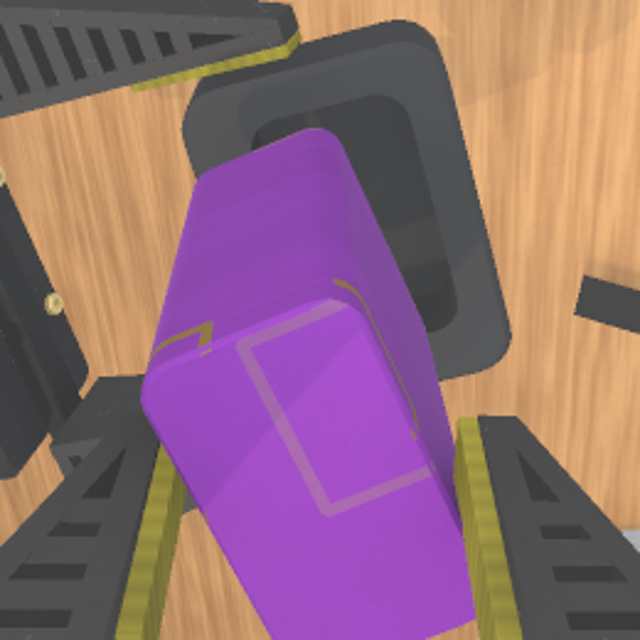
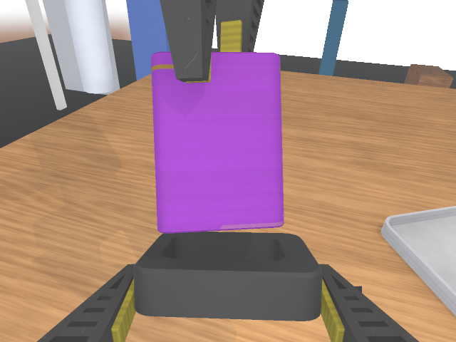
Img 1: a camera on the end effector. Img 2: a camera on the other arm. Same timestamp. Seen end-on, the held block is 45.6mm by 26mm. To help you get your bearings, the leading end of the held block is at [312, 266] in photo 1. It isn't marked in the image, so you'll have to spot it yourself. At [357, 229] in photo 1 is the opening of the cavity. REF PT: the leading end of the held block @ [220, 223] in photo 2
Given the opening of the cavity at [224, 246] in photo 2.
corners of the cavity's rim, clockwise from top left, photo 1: [242, 127], [402, 86], [464, 324], [316, 359]
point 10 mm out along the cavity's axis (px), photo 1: [358, 256]
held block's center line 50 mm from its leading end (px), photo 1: [320, 443]
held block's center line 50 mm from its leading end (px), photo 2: [216, 93]
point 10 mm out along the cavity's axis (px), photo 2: [224, 223]
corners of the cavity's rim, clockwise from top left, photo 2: [174, 235], [277, 237], [287, 261], [157, 258]
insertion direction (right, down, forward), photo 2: [-0.01, 1.00, 0.09]
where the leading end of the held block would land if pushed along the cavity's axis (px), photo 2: [219, 253]
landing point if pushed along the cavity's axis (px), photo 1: [314, 234]
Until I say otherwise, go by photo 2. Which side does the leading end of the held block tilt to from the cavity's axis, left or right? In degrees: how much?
right, 2 degrees
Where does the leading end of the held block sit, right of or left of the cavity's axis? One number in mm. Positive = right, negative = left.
-1.6
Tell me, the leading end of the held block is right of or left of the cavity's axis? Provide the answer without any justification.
left
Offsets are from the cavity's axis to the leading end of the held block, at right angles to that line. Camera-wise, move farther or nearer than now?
Farther
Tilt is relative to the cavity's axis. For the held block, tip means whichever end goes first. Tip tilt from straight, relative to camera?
3° toward the camera.
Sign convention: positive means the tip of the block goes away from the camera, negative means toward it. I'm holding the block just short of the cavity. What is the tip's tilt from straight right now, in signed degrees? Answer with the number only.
-3
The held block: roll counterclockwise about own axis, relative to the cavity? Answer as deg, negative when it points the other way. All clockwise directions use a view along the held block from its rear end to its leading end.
8
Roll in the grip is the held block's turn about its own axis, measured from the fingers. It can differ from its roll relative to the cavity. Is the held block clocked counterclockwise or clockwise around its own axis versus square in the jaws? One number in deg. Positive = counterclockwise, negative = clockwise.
24
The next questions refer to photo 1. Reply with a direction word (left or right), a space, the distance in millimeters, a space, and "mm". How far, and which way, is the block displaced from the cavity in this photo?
left 7.7 mm
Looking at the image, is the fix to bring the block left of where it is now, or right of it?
The fix is to bring it right.
